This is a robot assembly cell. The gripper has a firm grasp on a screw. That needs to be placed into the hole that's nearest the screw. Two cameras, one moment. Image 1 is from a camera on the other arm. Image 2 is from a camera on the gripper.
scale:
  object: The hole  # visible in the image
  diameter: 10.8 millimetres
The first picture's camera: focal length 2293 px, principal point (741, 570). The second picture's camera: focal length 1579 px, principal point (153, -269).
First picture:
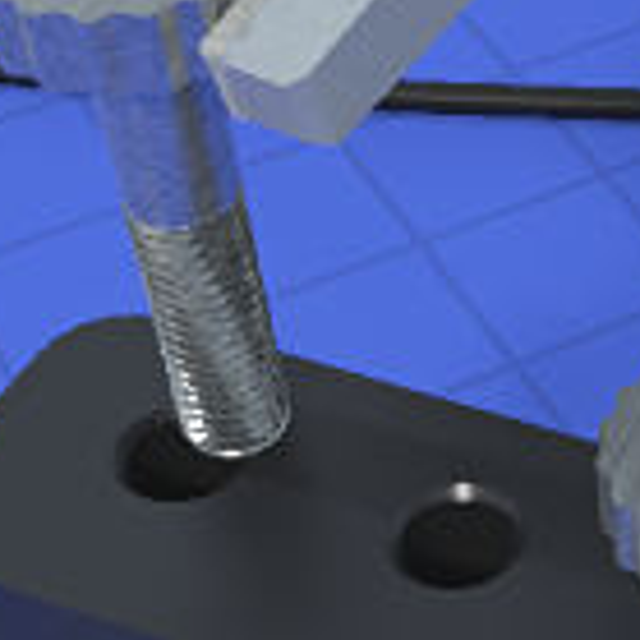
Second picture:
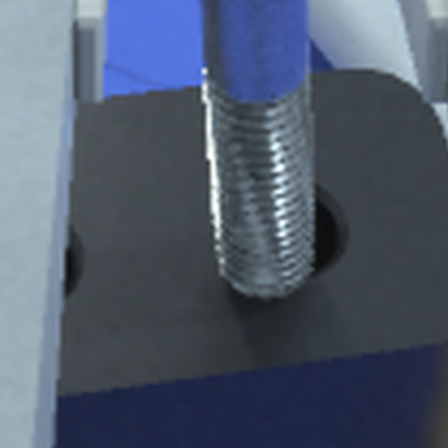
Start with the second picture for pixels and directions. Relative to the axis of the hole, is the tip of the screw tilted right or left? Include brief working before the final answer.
Tip at (265, 259)
30 mm back along its center line: (255, 52)
If it were straight, that would be at (280, 67)
The difference has a component of 26.2 px left
At about 11.08 px/mm, that's 26.2 / 11.08 = 2.4 mm
Its upper end leans asin(2.4 / 30) = 5° that way, so its tip points right
So: Right
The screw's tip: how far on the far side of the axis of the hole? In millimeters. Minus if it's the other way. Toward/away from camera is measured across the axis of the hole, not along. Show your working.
The second picture: tip at (265, 259), hole at (288, 227)
The first picture: tip at (236, 419), hole at (182, 452)
Let g be the gap along the axis, d the offset away from the second picture's camera, and s the offset to the right in the second picture
s ≈ -2.0 mm
In the second picture it looks -3.4 mm out along the axis: 0.57 g + 0.82 d + 0.01 s = -3.4
In the first picture it looks 1.8 mm out along the axis: 0.73 g - 0.37 d + 0.58 s = 1.8
Solving: g = 1.5 mm, d = -5.1 mm
So: -5.1
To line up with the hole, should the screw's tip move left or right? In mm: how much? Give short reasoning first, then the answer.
Tip at (265, 259), hole at (288, 227)
Gap along the axis ≈ 1.5 mm
Pushed straight in, it lands at (265, 267)
Its miss has a component of 19.8 px left
Scale that way ≈ 9.7 px/mm
Offset = 19.8 / 9.7 = 2.0 mm
So: Right, 2.0 mm
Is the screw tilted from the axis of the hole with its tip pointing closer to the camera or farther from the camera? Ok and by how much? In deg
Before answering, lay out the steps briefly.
Tip at (265, 259)
30 mm back along its center line: (255, 52)
If it were straight, that would be at (280, 67)
The difference has a component of 13.7 px farther from the camera
At about 8.61 px/mm, that's 13.7 / 8.61 = 1.6 mm
Its upper end leans asin(1.6 / 30) = 3° that way, so its tip points closer to the camera
So: Closer, 3°
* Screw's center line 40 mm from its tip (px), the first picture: (155, 80)
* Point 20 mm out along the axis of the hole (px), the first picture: (136, 284)
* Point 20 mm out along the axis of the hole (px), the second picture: (299, 105)
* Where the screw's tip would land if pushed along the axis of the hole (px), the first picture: (239, 430)
